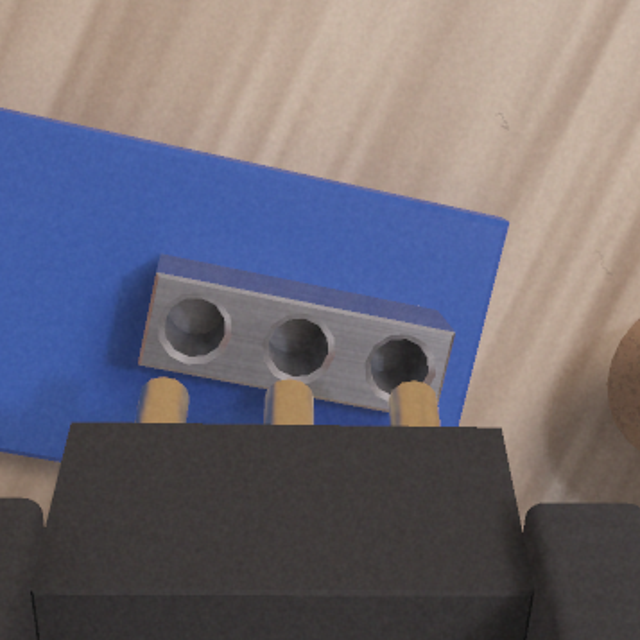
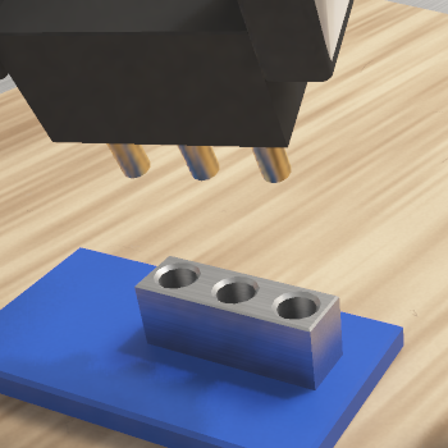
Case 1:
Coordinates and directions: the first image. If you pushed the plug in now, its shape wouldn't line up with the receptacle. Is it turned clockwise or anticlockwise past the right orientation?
It's turned anticlockwise past it.
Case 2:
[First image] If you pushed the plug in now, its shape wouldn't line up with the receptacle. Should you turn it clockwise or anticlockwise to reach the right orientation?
Turn it clockwise.
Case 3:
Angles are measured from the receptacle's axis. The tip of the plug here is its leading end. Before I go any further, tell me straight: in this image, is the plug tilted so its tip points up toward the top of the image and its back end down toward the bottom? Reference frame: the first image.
Yes
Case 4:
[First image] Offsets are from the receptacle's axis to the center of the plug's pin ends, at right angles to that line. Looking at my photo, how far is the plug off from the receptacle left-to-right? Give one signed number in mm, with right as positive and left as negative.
-2.3 mm
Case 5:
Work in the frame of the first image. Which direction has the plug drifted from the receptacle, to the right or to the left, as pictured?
It has drifted to the left.
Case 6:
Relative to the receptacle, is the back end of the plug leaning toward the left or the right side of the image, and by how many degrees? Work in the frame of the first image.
Toward the left side, 4 degrees
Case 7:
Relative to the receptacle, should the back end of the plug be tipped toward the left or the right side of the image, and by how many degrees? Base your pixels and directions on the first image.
Toward the right side, 4 degrees
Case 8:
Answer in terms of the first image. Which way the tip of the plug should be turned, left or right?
It should be turned to the left.
